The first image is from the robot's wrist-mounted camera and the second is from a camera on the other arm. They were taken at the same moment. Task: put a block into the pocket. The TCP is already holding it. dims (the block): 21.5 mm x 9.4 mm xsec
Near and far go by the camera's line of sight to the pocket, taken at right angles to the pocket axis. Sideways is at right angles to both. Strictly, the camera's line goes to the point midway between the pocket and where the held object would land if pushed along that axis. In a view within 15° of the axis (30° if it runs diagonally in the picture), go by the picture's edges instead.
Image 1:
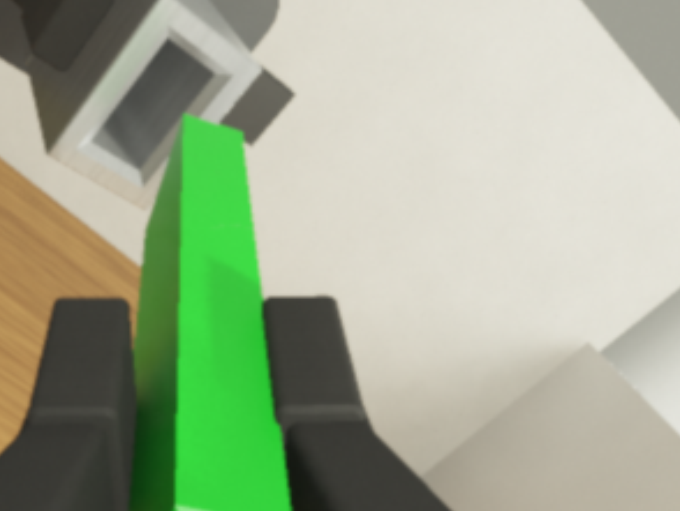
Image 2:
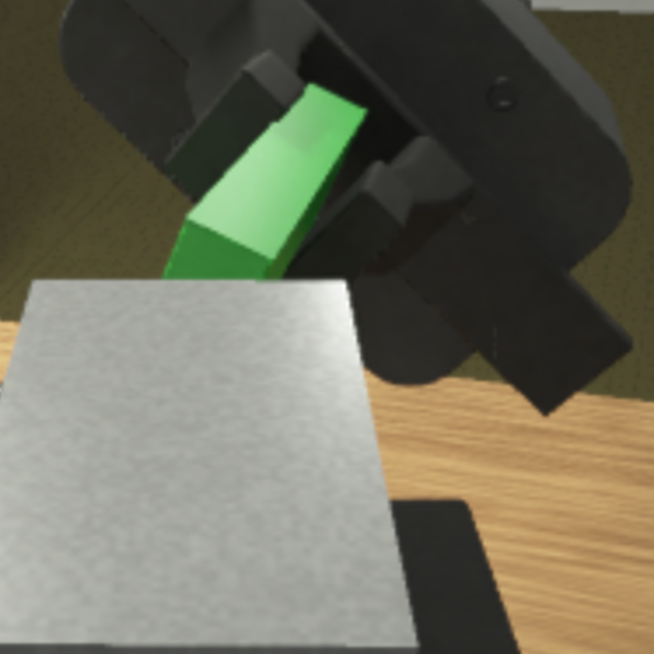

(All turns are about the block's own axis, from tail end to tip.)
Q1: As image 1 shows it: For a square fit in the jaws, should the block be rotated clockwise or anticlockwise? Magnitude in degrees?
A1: 19° anticlockwise

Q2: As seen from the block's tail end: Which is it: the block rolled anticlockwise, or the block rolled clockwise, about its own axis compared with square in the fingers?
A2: Clockwise
